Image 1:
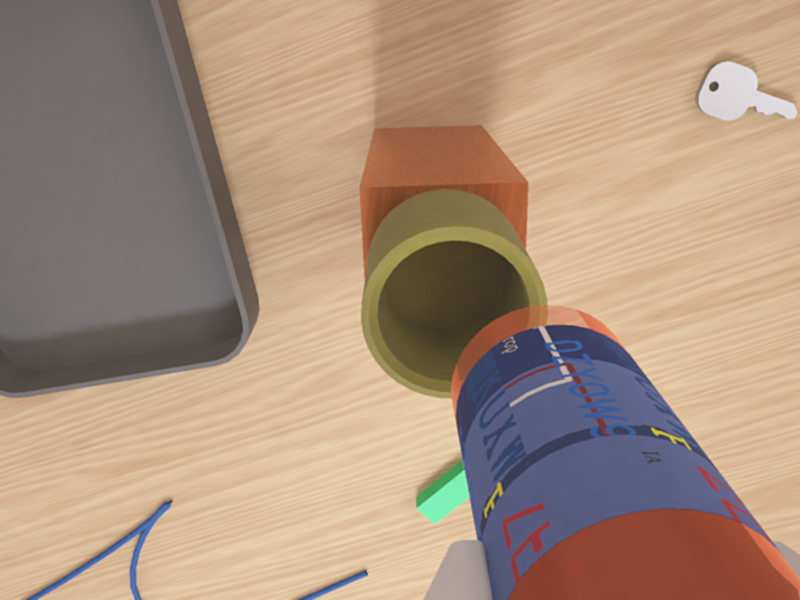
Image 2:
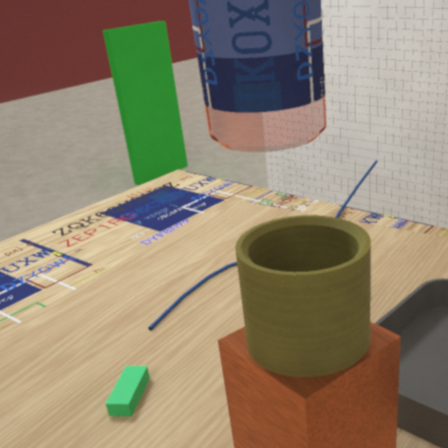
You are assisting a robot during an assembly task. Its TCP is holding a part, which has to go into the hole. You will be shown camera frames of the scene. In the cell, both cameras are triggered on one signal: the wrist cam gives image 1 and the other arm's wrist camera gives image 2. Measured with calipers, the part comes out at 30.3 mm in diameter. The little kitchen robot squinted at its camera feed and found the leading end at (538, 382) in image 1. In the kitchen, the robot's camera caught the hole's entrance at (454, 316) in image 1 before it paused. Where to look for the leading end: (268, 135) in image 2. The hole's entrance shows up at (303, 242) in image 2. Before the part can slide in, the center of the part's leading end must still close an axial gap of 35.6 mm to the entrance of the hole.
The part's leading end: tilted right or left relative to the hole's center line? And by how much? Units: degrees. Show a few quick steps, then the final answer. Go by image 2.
Leading end at (268, 135)
20 mm back along its center line: (260, 53)
If it were straight, that would be at (262, 53)
The difference has a component of 1.3 px left
At about 4.13 px/mm, that's 1.3 / 4.13 = 0.3 mm
Its tail end leans asin(0.3 / 20) = 1° that way, so its leading end points right
So: right, 1°

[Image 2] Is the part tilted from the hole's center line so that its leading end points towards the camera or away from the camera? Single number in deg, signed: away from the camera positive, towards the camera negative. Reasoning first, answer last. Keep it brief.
Leading end at (268, 135)
20 mm back along its center line: (260, 53)
If it were straight, that would be at (262, 53)
The difference has a component of 0.2 px towards the camera
At about 0.66 px/mm, that's 0.2 / 0.66 = 0.3 mm
Its tail end leans asin(0.3 / 20) = 1° that way, so its leading end points away from the camera
So: 1

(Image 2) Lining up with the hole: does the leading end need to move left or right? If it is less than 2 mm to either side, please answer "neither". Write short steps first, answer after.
Leading end at (268, 135), hole at (303, 242)
Gap along the axis ≈ 35.6 mm
Pushed straight in, it lands at (278, 257)
Its miss has a component of 25.2 px left
Scale that way ≈ 3.36 px/mm
Offset = 25.2 / 3.36 = 7.5 mm
So: right

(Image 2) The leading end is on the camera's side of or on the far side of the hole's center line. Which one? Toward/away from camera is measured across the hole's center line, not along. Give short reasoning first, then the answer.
Image 2: leading end at (268, 135), hole at (303, 242)
Image 1: leading end at (538, 382), hole at (454, 316)
Let g be the gap along the axis, d the offset away from image 2's camera, and s the offset to the right in image 2
s ≈ -7.5 mm
In image 2 it looks 28.0 mm out along the axis: 0.9 g + 0.43 d + 0.01 s = 28.0
In image 1 it looks 12.1 mm across the axis (right is positive): -0.76 d - 0.65 s = 12.1
Solving: g = 35.7 mm, d = -9.5 mm
So: camera's side
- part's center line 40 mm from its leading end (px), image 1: (608, 542)
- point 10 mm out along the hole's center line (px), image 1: (457, 335)
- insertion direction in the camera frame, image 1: [0.00, -0.37, 0.93]
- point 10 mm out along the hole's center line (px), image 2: (301, 211)
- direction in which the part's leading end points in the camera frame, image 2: [0.06, 0.85, 0.53]
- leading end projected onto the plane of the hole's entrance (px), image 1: (508, 305)

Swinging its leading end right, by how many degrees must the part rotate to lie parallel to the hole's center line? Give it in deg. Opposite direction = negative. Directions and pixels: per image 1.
1

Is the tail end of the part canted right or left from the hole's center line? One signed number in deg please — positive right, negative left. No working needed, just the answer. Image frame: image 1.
1
